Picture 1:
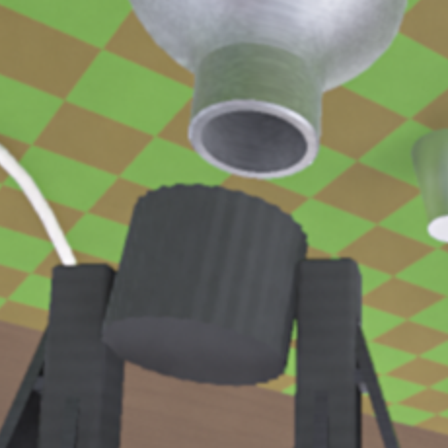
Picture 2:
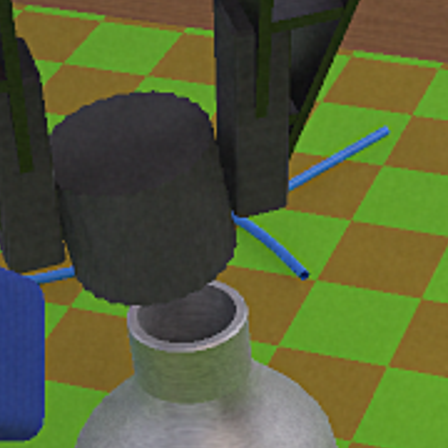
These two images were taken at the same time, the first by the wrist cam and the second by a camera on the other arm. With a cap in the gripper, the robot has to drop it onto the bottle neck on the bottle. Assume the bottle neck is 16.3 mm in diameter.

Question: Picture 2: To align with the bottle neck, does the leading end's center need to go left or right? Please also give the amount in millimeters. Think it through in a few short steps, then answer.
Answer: Leading end at [155, 251], bottle neck at [186, 312]
Gap along the axis ≈ 11.8 mm
Pushed straight on, it lands at [165, 325]
Its miss has a component of 22.6 px left
Scale that way ≈ 7.5 px/mm
Offset = 22.6 / 7.5 = 3.0 mm
=> Right, 3.0 mm
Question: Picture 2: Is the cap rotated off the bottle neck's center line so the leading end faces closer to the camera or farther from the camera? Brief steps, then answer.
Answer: If it were straight, the cap would be seen about 56° from end-on
It's seen about 53° from end-on
Its tail end leans 56 - 53 = 3° closer to the camera, so its leading end points farther from the camera
=> Farther
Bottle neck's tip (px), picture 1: [254, 143]
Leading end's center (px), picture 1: [222, 229]
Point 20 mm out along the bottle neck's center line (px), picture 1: [242, 281]
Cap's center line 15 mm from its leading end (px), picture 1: [198, 340]
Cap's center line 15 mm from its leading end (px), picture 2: [129, 153]
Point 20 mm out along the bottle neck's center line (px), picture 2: [170, 183]
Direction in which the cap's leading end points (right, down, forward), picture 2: [0.12, 0.66, 0.75]
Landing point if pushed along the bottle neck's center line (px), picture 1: [230, 150]
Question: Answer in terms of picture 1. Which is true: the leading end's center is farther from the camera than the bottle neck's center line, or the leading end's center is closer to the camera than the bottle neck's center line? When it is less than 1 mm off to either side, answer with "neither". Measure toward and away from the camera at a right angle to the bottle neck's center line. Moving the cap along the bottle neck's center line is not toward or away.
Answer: Farther
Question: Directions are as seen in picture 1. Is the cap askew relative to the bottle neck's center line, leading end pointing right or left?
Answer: Right
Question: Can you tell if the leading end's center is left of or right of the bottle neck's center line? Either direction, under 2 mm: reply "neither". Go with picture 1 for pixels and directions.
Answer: Left
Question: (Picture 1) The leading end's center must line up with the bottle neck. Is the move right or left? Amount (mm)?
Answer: Right, 2.9 mm
